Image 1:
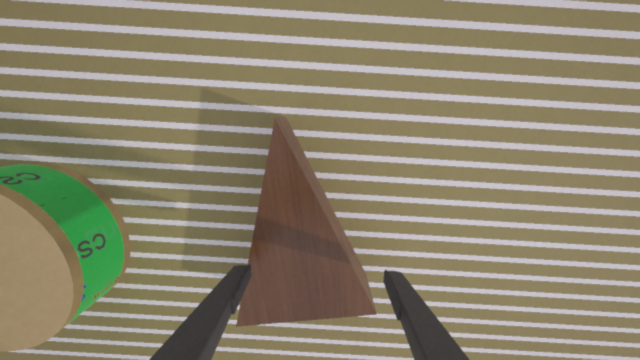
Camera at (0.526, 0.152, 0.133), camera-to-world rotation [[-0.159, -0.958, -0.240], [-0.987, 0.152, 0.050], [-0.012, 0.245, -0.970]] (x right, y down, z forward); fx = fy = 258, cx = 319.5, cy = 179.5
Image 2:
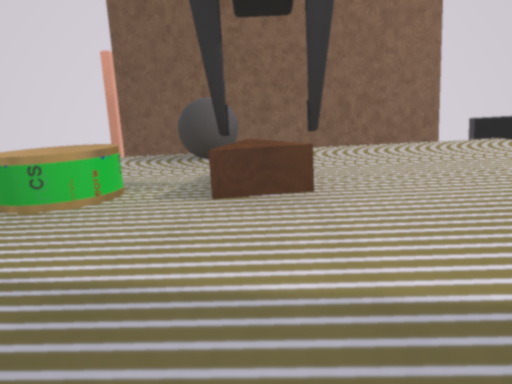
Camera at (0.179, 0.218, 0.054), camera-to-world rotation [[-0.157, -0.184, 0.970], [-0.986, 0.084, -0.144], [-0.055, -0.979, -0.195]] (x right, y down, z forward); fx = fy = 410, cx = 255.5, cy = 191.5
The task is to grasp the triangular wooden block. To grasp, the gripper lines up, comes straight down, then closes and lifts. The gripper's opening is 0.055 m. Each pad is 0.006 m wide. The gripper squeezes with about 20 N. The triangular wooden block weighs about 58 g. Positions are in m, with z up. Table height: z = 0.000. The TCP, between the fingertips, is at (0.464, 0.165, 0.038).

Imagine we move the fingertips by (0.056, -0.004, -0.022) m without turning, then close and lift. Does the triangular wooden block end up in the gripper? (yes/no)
yes
